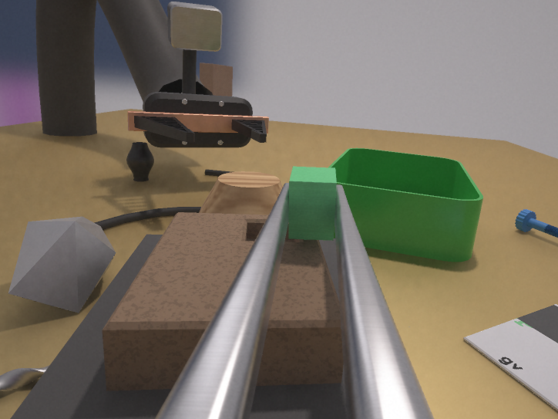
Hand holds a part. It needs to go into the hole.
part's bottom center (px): (311, 229)
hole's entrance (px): (272, 229)
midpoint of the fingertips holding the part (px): (313, 195)
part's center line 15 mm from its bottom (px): (312, 193)
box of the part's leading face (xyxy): [288, 219, 333, 240]
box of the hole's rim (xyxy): [244, 219, 300, 240]
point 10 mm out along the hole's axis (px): (273, 206)
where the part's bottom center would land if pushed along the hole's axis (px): (310, 239)
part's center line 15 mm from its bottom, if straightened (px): (314, 192)
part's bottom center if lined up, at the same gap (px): (272, 219)
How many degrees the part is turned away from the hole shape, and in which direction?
8° clockwise
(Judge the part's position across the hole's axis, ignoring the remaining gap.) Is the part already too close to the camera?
Yes
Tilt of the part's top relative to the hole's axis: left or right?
left
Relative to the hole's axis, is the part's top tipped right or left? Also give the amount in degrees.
3 degrees left
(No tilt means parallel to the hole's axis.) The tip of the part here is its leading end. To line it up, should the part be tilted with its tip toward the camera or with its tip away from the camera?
Tilt it 5° with its tip toward the camera.
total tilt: 6 degrees
